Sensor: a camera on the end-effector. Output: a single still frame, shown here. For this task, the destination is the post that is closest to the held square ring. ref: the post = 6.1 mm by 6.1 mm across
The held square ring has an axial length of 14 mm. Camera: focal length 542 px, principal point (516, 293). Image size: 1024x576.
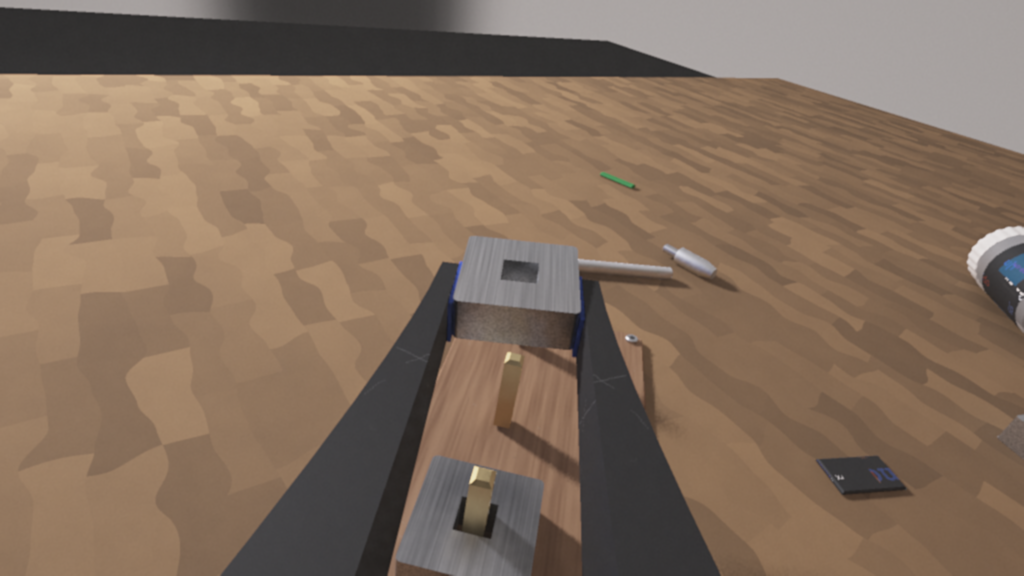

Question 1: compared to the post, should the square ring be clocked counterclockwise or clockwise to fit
clockwise

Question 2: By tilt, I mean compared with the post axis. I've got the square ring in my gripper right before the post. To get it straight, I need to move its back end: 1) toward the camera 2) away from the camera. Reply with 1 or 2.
2

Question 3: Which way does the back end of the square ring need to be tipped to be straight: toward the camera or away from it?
The back end needs to be tipped away from the camera.

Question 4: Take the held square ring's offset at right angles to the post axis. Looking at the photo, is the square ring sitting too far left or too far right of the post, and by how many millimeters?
Too far left, 3 mm

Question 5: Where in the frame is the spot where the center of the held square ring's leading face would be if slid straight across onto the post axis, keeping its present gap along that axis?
(525, 304)

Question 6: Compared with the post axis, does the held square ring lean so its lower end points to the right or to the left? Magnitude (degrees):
Right, 3°

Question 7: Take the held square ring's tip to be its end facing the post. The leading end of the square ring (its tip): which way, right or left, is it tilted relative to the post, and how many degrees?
Right, 3°

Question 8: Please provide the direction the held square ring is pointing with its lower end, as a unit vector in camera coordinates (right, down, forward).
[-0.08, 0.80, 0.59]

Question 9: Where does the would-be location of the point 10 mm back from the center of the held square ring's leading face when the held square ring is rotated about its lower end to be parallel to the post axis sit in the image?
(521, 280)

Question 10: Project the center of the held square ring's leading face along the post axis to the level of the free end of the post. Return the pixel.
(506, 360)

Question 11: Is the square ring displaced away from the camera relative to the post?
No

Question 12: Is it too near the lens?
Yes

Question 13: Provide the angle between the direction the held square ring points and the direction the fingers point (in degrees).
87°

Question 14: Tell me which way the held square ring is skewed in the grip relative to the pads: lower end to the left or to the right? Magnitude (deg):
Right, 1°

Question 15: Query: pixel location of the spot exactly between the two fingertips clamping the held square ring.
(518, 287)

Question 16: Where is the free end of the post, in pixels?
(515, 357)

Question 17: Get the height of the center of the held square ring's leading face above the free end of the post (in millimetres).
22 mm

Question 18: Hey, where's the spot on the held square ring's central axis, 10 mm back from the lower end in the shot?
(519, 281)

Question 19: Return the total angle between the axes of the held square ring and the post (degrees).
5°
